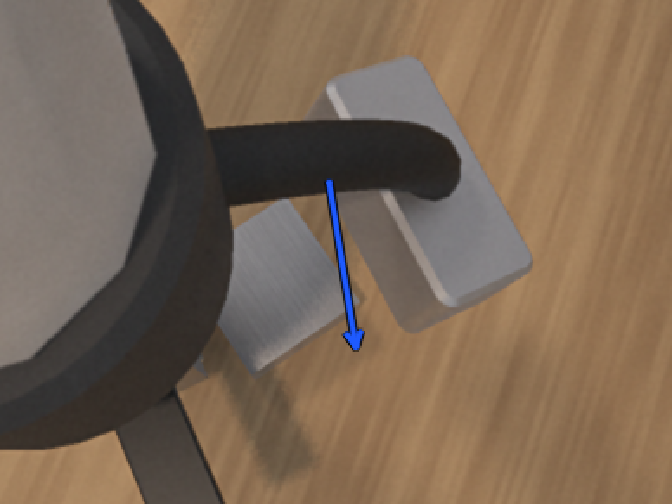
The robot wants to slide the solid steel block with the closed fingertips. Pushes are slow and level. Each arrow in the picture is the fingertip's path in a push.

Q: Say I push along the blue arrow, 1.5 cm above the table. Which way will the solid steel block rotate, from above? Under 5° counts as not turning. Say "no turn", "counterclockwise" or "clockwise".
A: clockwise
